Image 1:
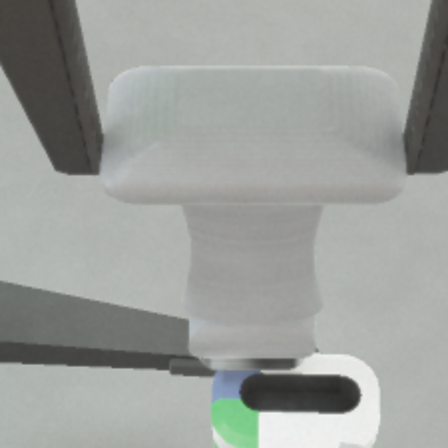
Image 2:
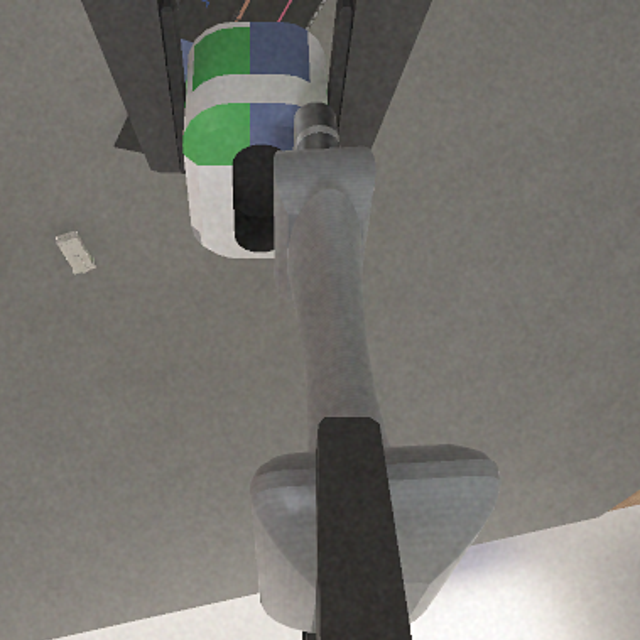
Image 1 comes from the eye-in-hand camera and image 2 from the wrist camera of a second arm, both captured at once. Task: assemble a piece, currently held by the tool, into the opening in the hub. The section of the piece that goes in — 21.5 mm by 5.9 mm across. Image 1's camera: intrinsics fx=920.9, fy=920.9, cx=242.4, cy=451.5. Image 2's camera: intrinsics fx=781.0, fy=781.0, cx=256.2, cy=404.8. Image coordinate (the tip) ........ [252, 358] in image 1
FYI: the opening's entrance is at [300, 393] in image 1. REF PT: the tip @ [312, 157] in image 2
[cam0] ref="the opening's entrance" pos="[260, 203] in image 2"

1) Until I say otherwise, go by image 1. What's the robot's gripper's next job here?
Tilt the piece's rear end 2.9 degrees to the near side, pivoting on its tip. Shift the piece 10.1 mm right and 7.3 mm to the near side. Then guide it straight in.
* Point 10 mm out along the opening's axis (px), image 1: [302, 369]
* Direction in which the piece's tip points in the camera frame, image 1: [0.01, 0.45, 0.89]
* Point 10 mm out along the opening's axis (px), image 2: [261, 252]
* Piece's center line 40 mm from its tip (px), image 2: [339, 393]
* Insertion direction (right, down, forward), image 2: [0.00, -0.88, 0.47]
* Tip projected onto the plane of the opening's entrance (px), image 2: [312, 156]
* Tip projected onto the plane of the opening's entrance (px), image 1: [252, 359]

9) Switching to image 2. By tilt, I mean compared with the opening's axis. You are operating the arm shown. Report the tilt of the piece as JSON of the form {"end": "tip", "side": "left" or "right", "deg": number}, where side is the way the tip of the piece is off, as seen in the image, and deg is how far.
{"end": "tip", "side": "left", "deg": 2.9}
